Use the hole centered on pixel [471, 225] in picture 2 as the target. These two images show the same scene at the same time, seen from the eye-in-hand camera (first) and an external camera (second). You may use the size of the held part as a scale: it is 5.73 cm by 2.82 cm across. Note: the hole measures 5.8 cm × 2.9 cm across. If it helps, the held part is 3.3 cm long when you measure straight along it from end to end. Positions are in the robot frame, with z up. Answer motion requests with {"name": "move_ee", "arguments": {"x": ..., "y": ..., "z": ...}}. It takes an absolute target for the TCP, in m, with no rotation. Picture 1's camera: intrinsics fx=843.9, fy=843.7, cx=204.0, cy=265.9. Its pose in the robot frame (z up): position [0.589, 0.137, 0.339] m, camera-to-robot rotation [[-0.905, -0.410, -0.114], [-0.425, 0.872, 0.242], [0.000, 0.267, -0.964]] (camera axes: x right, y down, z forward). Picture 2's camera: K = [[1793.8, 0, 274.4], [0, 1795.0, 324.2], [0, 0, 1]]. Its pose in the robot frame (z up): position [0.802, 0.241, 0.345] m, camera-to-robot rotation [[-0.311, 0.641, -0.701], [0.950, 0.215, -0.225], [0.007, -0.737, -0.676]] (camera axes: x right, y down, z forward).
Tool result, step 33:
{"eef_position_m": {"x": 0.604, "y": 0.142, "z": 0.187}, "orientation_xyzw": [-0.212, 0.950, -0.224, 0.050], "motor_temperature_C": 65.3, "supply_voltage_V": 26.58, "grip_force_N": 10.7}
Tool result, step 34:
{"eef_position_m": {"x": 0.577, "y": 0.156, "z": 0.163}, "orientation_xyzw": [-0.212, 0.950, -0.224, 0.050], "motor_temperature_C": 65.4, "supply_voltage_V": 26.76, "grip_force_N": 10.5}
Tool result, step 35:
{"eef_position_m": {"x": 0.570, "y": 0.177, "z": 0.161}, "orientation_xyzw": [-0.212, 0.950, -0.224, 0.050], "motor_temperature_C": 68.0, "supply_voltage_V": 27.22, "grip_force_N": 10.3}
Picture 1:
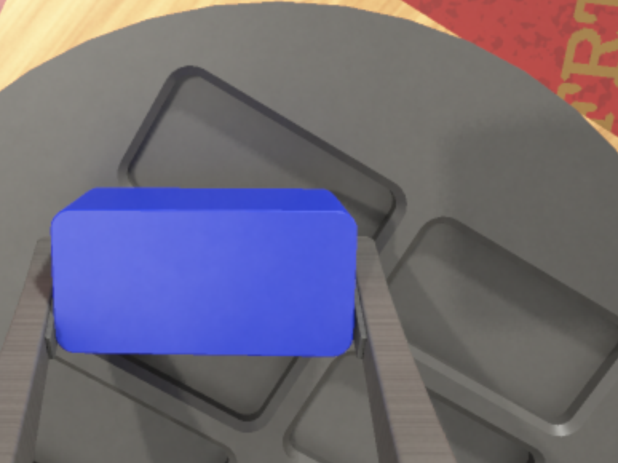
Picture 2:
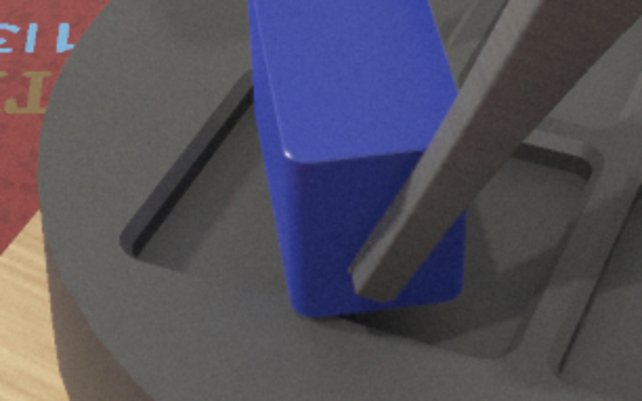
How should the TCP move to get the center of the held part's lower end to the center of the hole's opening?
{"name": "move_ee", "arguments": {"x": 0.568, "y": 0.198, "z": 0.158}}
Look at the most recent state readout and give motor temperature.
68.0 C
